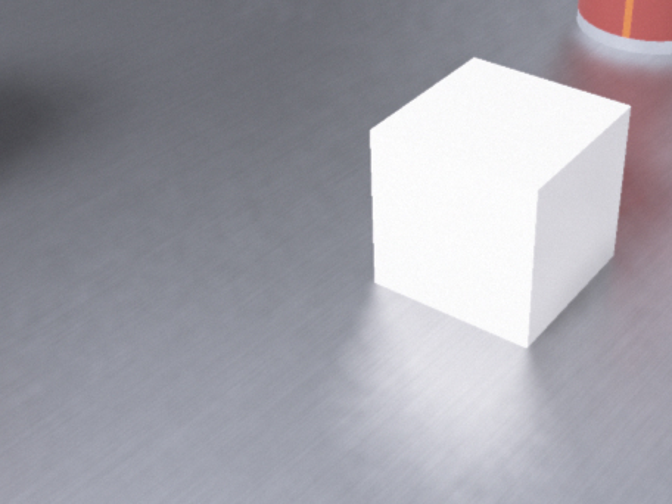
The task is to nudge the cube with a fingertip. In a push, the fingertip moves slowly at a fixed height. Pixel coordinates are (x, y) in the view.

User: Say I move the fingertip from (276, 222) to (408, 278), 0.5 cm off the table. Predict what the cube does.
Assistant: It slides, and turns counterclockwise by about 30° (seen from above).
